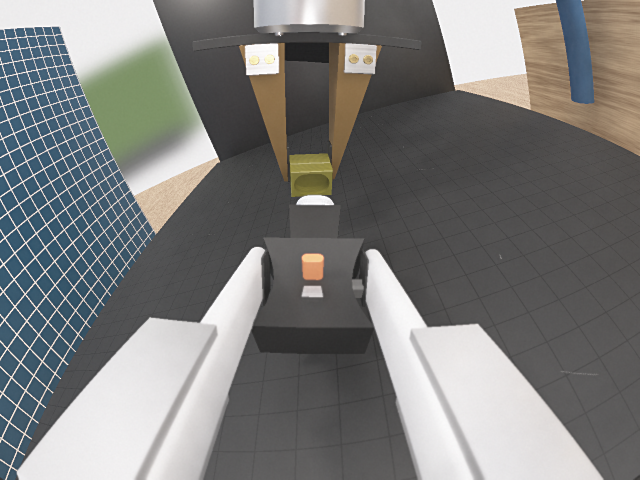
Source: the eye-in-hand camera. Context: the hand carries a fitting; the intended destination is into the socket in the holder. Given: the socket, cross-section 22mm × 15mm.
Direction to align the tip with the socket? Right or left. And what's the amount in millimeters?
0.3 mm right
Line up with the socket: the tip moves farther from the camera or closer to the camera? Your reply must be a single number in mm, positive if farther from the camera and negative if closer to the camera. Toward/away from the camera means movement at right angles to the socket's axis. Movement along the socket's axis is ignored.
+1.3
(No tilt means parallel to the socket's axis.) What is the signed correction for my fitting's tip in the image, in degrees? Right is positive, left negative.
-8°
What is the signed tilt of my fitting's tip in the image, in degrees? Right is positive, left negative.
8°
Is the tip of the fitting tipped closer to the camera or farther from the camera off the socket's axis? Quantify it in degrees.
2° closer
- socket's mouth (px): (311, 184)
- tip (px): (315, 204)
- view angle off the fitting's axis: 40°
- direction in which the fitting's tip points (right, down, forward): [0.01, -0.73, 0.68]
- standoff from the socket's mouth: 22.7 mm
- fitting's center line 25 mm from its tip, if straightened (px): (320, 235)
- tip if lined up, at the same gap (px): (316, 206)
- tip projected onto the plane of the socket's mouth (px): (311, 182)
